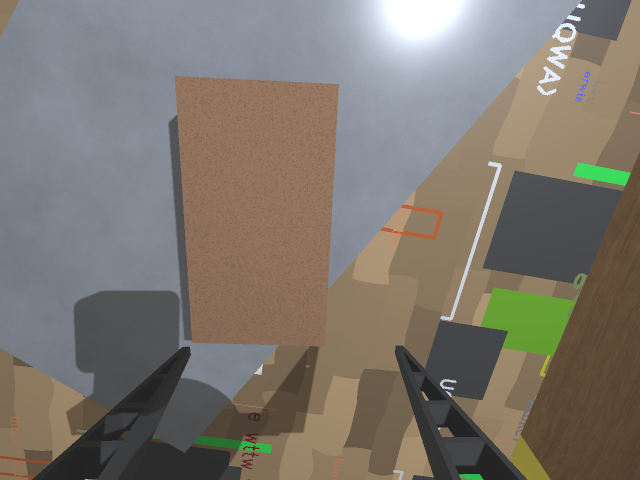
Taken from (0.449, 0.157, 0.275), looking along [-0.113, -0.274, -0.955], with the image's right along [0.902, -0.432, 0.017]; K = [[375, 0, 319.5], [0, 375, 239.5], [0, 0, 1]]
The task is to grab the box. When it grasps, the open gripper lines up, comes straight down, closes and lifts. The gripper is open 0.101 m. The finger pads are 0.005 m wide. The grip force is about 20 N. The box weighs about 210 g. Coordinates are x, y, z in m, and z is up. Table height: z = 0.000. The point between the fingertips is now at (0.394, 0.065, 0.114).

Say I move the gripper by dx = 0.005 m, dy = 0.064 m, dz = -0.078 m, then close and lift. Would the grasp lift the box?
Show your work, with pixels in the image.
Open fingertips: (182, 199) and (339, 199)
Their height above the table: 0.036 m
Way in: clear.
The fingers overlap it by 0.024 m from their tips.
Width at the pads: 0.085 m
Once gripped, the pads press on it head-on.
Weight: about 210 g
Center of mass: (264, 214), 0.011 m horizontally from the middle of where it's gripped
The pads can hold that.
Answer: Yes

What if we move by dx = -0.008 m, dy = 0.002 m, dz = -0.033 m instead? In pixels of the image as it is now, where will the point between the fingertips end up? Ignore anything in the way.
(282, 319)

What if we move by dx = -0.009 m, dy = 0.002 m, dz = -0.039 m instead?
(281, 314)
